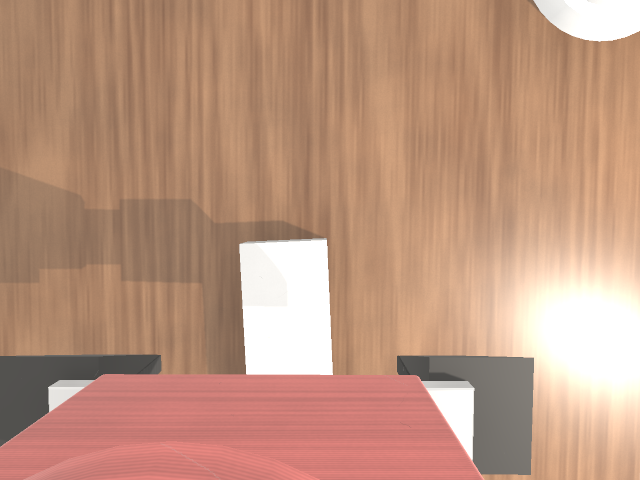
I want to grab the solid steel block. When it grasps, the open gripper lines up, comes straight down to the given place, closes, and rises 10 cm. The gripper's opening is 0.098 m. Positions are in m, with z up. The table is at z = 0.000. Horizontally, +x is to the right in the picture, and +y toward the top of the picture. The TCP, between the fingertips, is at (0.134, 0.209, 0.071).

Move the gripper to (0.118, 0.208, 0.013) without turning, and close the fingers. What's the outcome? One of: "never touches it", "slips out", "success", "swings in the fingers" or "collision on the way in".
success
